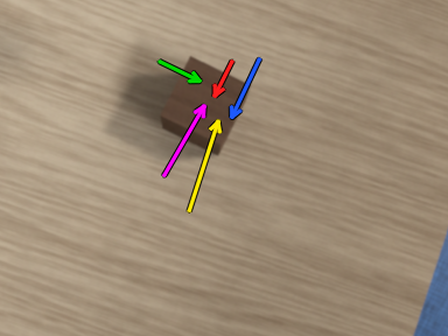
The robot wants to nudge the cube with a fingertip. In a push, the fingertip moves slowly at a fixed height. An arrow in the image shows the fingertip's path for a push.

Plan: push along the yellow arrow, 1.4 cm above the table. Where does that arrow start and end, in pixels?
From (189, 210) to (218, 121)

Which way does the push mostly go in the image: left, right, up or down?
up

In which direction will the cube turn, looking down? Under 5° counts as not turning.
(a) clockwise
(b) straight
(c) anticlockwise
c
